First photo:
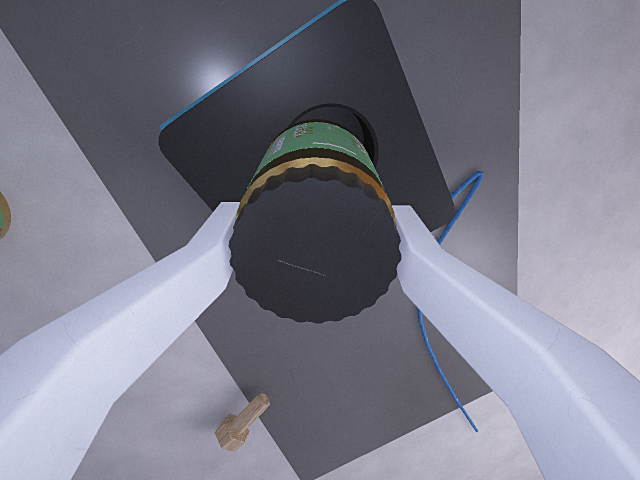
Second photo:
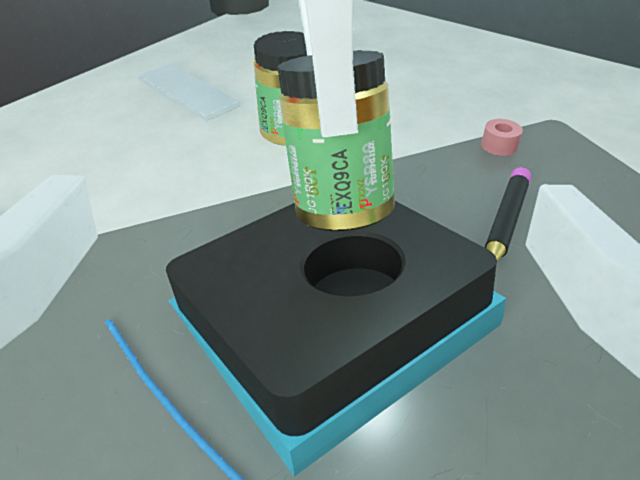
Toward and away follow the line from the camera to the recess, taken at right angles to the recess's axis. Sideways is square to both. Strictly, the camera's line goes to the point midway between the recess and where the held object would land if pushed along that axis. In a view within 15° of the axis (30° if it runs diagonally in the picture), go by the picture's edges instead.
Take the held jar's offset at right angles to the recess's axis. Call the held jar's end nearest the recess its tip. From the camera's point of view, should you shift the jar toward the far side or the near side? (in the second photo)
The near side
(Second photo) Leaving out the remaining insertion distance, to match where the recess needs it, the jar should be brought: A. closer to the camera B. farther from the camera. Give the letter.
A
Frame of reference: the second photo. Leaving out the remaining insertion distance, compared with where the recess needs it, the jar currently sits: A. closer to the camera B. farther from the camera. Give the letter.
B
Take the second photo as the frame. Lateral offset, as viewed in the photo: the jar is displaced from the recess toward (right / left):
Left
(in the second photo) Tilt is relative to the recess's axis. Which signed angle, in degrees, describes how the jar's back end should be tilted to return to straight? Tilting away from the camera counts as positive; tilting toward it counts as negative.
-8°
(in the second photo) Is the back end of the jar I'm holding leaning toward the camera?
No.
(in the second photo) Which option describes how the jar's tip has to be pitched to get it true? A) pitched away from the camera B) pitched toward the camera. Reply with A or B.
A
